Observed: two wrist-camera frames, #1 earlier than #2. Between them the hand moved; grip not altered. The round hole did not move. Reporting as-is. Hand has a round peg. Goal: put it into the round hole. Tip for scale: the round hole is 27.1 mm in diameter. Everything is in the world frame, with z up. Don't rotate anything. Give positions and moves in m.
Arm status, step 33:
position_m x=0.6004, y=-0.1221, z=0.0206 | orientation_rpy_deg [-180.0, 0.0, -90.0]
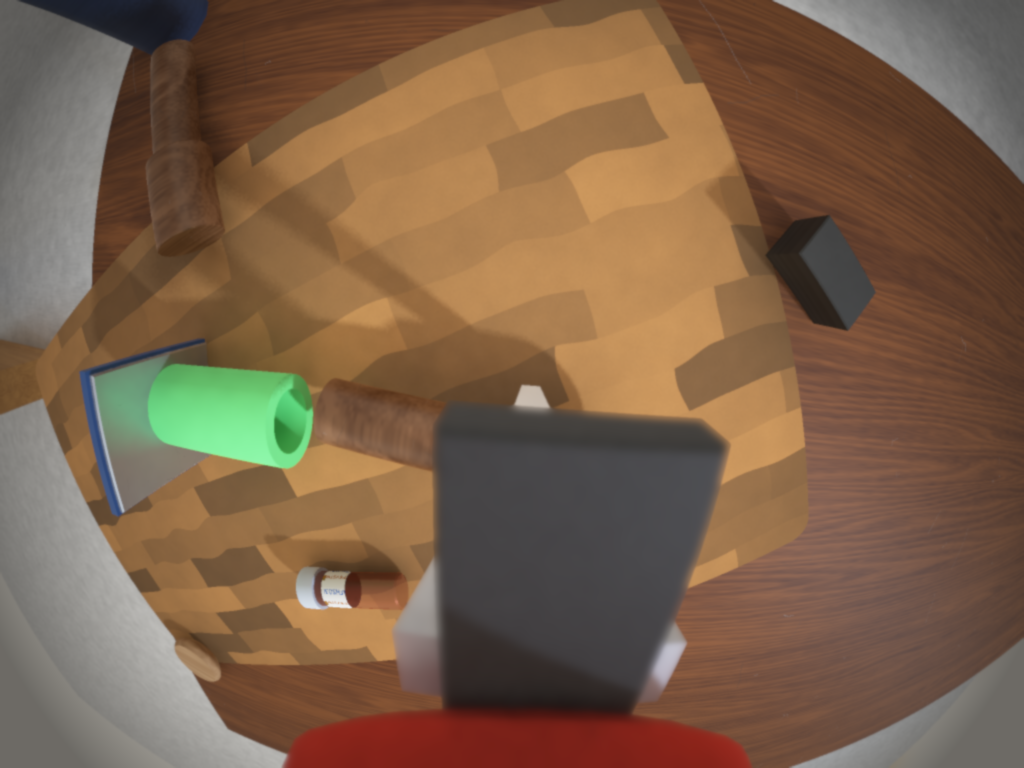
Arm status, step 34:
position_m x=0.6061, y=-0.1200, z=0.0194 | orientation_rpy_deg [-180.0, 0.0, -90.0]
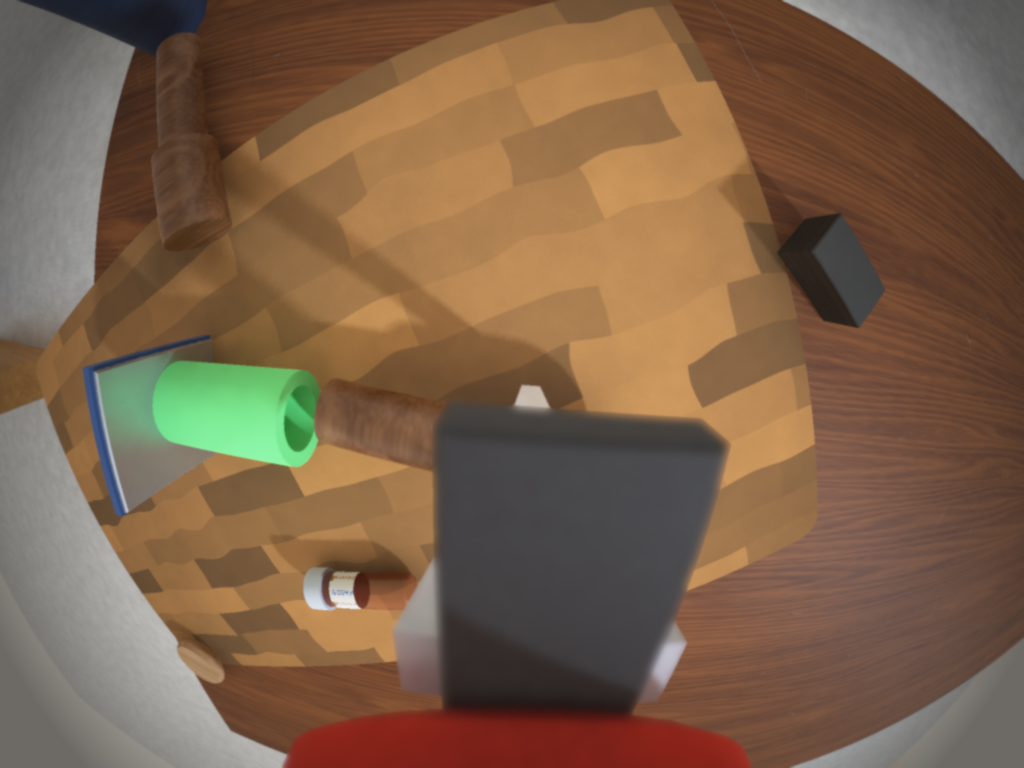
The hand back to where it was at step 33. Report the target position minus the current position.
x=-0.0057, y=-0.0021, z=0.0012
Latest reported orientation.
[-180.0, 0.0, -90.0]
